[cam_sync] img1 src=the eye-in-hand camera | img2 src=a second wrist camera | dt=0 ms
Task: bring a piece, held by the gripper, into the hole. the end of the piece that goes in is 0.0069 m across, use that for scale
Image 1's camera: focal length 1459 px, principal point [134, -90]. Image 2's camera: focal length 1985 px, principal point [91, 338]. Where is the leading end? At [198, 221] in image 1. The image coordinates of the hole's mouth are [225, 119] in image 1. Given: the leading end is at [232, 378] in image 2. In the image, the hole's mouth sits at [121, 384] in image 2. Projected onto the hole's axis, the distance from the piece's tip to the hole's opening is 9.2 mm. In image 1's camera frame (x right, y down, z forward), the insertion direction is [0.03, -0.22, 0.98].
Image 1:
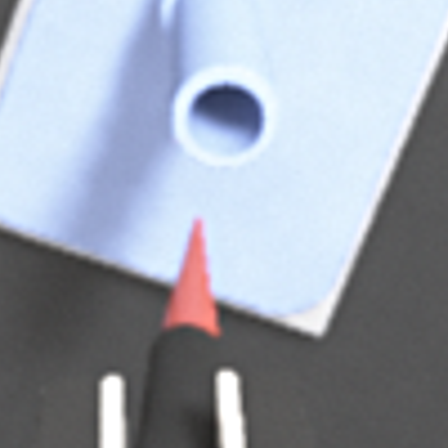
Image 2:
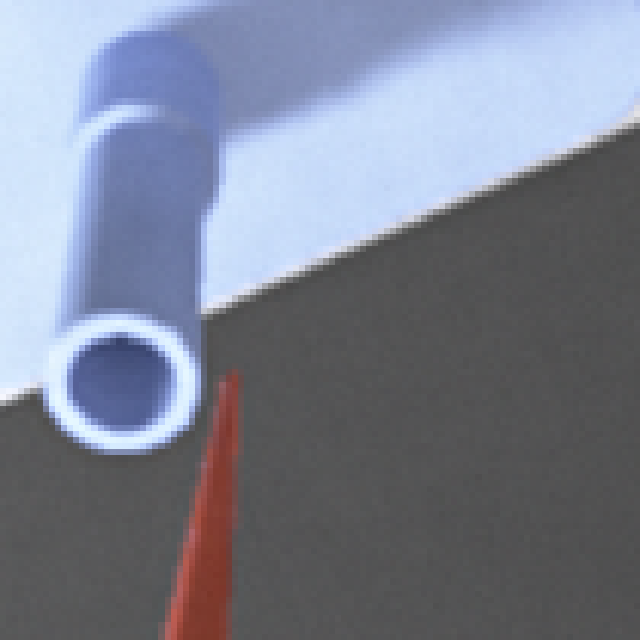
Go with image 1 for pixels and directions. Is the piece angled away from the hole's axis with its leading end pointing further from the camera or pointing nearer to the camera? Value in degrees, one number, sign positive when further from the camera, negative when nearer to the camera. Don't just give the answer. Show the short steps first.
Leading end at [198, 221]
50 mm back along its center line: [188, 348]
If it were straight, that would be at [205, 416]
The difference has a component of 65.7 px nearer to the camera
At about 8.35 px/mm, that's 65.7 / 8.35 = 7.9 mm
Its tail end leans asin(7.9 / 50) = 9° that way, so its leading end points further from the camera
Answer: 9
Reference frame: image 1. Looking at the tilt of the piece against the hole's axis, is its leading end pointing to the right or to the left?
Right
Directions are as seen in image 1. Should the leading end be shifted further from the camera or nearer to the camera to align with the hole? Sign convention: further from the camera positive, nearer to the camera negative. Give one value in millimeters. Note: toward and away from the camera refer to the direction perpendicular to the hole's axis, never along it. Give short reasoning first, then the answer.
Image 1: leading end at [198, 221], hole at [225, 119]
Image 2: leading end at [232, 378], hole at [121, 384]
Let g be the gap along the axis, d the offset away from image 1's camera, and s the offset to the right in image 1
s ≈ -4.9 mm
In image 1 it looks 14.1 mm out along the axis: 0.35 g + 0.94 d + 0.03 s = 14.1
In image 2 it looks -1.7 mm out along the axis: 0.49 g - 0.73 d - 0.49 s = -1.7
Solving: g = 9.1 mm, d = 11.8 mm
Answer: -11.8
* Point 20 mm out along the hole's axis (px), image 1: [230, 172]
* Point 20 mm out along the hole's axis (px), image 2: [111, 487]
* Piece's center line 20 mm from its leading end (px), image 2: [214, 512]
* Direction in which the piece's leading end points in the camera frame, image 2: [0.14, -0.58, 0.80]
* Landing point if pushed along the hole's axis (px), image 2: [232, 334]
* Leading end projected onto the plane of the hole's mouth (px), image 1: [197, 195]
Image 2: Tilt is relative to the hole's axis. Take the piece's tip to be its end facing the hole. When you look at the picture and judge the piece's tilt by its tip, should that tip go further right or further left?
The tip should go further left.
